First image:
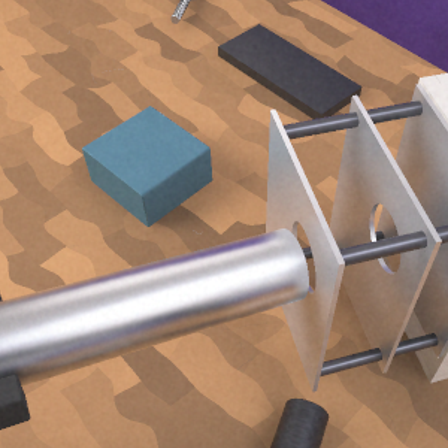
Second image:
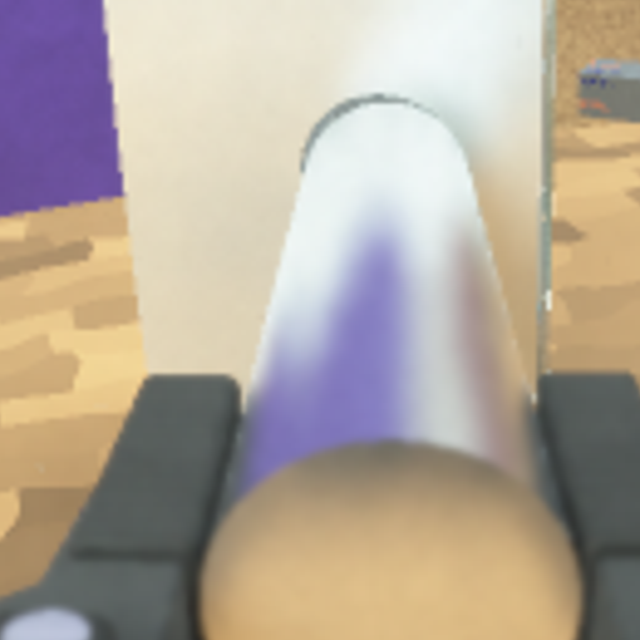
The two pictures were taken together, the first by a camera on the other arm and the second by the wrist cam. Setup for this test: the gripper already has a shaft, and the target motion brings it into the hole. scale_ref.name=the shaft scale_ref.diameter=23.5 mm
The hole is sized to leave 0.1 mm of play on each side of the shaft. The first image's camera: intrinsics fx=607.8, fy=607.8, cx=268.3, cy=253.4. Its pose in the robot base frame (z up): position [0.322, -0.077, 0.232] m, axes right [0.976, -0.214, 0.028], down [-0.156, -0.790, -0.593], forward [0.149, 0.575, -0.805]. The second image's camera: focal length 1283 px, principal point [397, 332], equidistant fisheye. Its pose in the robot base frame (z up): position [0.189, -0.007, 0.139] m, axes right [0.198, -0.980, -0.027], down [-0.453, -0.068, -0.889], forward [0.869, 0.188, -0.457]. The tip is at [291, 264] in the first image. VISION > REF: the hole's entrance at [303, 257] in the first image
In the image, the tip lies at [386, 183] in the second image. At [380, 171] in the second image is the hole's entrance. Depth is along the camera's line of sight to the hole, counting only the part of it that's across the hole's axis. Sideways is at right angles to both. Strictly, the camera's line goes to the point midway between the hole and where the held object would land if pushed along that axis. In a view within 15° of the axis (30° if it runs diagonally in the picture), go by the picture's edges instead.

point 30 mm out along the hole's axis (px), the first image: [212, 278]
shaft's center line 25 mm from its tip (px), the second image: [387, 230]
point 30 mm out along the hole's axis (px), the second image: [347, 254]
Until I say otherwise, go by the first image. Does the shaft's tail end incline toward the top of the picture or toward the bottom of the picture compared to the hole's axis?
down
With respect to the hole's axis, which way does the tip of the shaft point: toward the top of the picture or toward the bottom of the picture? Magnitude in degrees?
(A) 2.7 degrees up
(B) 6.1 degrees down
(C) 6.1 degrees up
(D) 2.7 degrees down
A
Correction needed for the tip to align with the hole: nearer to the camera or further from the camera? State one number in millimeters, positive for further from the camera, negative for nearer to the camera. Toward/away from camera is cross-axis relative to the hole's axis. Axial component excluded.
+0.8
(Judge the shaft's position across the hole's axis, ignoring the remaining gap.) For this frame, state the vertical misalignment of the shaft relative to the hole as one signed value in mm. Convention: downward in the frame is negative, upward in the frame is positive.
-1.3 mm
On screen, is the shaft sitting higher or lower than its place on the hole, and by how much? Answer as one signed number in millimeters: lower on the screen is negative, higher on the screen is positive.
-1.3 mm
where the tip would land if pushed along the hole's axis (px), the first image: [304, 261]
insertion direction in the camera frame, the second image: [0.13, -0.46, 0.88]
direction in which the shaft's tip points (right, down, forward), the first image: [0.90, -0.24, 0.36]
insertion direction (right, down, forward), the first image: [0.96, -0.21, 0.19]
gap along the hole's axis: 4.7 mm
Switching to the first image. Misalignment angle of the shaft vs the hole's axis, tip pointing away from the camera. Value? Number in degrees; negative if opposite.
+10.3
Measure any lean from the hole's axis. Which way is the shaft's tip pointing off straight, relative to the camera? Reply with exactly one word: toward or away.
away
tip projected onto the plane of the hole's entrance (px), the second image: [390, 172]
